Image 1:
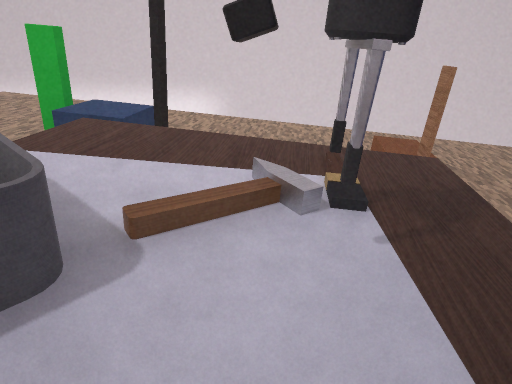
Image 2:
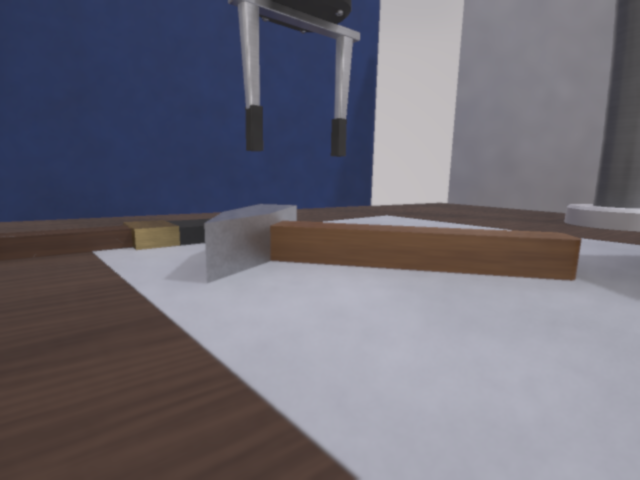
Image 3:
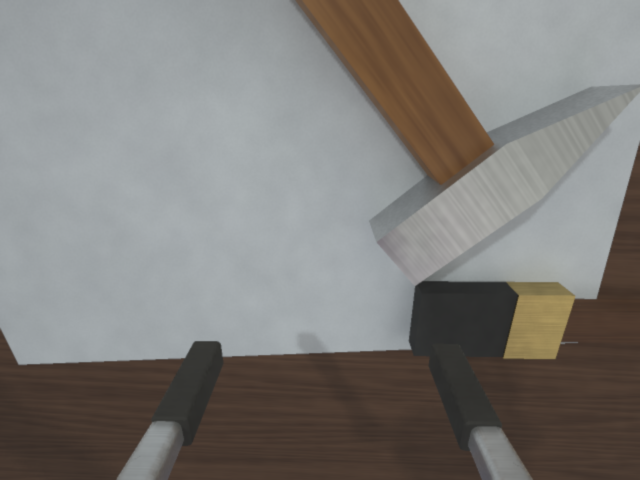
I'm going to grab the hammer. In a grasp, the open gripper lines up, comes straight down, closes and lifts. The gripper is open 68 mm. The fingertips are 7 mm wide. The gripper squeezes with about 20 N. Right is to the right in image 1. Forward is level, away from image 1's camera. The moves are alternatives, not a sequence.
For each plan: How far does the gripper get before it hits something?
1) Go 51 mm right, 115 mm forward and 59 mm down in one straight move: About 120 mm
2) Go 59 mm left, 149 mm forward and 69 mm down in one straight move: About 94 mm
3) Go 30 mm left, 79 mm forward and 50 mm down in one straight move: About 72 mm
